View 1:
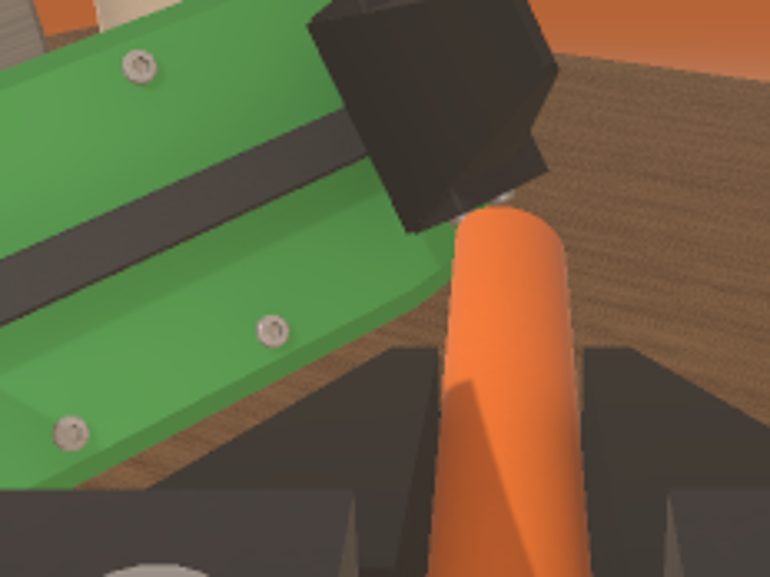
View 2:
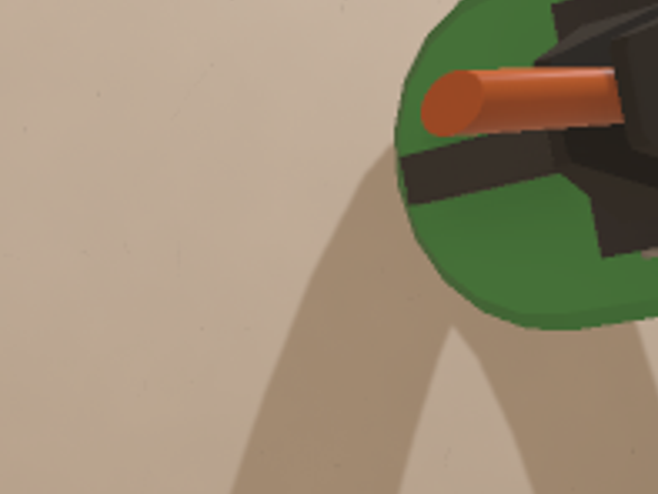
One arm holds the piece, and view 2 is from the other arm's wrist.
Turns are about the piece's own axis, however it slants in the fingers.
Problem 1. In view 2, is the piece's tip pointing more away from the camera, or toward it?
Toward
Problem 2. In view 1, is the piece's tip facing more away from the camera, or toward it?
Away
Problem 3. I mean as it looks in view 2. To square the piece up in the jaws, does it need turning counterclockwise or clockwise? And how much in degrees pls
22° clockwise
